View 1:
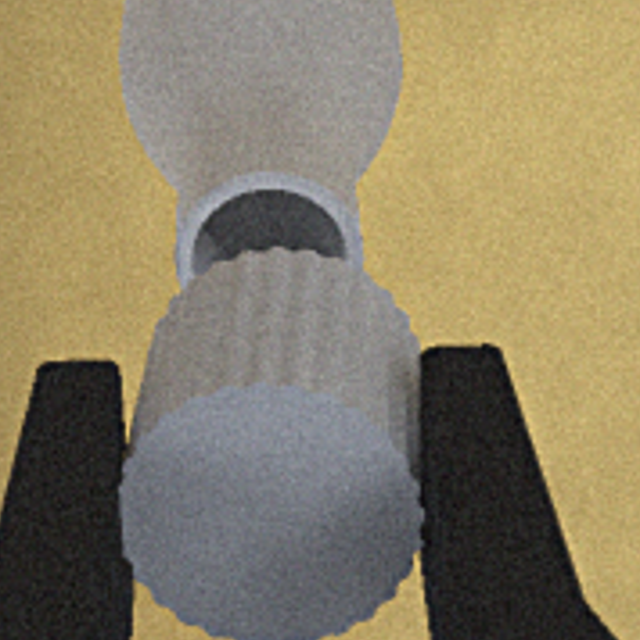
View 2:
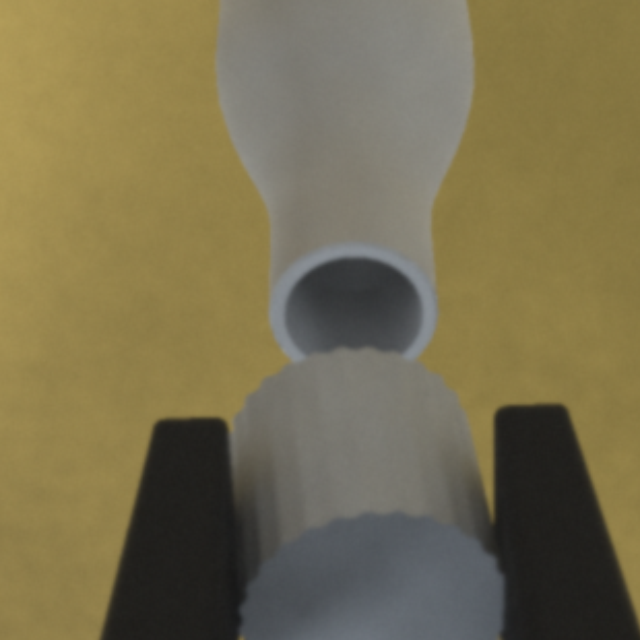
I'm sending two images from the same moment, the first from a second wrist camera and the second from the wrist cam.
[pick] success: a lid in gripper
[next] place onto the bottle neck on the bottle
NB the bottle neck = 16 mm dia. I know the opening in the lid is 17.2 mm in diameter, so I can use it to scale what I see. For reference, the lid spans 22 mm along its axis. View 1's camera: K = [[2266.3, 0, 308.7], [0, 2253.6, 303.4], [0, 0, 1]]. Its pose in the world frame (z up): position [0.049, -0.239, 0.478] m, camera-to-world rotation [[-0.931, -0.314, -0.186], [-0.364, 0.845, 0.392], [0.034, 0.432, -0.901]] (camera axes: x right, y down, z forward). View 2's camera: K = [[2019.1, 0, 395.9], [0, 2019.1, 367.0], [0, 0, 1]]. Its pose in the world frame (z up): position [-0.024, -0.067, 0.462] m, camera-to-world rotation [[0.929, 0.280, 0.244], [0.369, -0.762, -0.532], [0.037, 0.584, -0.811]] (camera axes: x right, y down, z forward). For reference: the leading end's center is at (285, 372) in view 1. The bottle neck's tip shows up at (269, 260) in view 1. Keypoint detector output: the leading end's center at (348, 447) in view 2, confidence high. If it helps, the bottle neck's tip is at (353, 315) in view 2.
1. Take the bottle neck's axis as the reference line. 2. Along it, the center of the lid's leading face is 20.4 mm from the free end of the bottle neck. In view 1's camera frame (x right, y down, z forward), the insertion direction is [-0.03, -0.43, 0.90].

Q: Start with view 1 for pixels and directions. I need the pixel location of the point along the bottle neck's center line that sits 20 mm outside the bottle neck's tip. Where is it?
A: (274, 368)
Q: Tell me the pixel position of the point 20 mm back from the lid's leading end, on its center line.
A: (270, 507)
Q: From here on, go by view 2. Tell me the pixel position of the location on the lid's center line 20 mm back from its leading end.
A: (372, 603)
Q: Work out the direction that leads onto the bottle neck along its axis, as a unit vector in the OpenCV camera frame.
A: [-0.04, -0.58, 0.81]
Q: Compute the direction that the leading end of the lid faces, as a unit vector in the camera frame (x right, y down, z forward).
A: [-0.11, -0.58, 0.81]
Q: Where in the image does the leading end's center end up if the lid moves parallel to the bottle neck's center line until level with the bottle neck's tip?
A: (344, 314)
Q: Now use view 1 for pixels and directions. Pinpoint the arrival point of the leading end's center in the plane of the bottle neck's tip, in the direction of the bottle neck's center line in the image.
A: (279, 261)
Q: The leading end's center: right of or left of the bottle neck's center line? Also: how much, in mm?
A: right, 1 mm
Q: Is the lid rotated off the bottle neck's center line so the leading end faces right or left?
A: right
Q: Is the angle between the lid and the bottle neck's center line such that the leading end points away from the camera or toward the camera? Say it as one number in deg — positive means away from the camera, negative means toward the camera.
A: 0
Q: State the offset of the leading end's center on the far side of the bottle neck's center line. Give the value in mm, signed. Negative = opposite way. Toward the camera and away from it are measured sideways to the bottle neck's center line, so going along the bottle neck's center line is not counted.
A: 0
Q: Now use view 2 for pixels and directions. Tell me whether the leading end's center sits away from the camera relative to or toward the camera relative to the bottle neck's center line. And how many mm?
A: 0 mm
